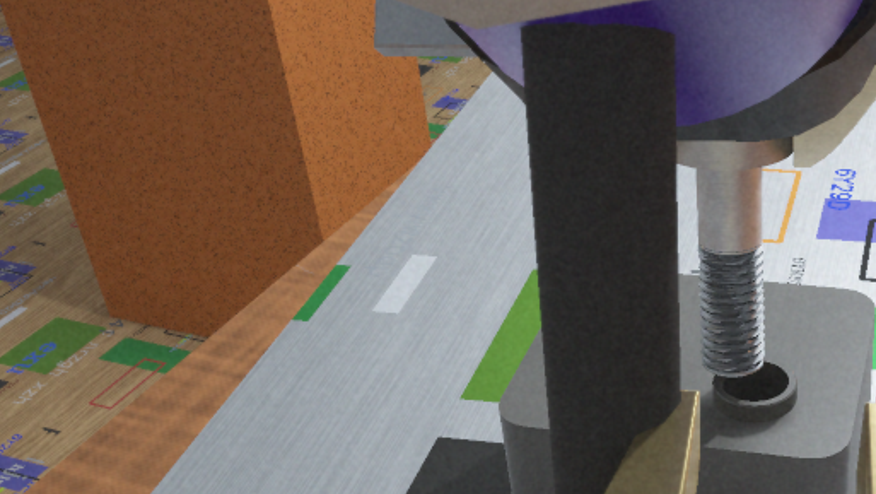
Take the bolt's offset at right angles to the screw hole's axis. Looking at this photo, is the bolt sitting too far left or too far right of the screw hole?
It's sitting too far left.
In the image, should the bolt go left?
No
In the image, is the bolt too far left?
Yes
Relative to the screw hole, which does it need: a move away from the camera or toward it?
toward
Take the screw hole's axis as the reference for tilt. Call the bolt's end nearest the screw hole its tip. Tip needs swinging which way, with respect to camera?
Away from the camera.
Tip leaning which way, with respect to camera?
Toward the camera.
